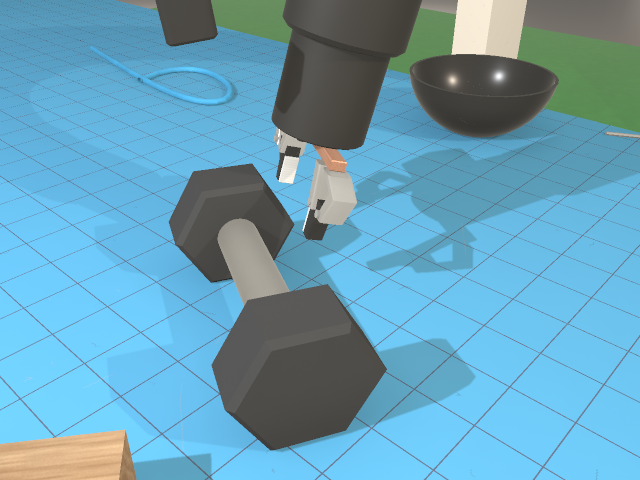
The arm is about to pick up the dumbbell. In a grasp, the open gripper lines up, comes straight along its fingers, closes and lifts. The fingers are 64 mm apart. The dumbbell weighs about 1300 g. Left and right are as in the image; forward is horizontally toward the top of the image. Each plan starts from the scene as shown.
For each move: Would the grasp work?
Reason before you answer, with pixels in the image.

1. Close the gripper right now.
Open fingertips: [285, 183] and [310, 231]
Their height above the table: 39 mm
Way in: clear.
Between the pads: nothing. They close 5 mm to the side of it.
Answer: No

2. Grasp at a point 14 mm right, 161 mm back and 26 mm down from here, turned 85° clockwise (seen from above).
Open fingertips: [245, 463] and [389, 422]
Their height above the table: 13 mm
Way in: clear.
Between the pads: nothing. They close 6 mm to the side of it.
Answer: No
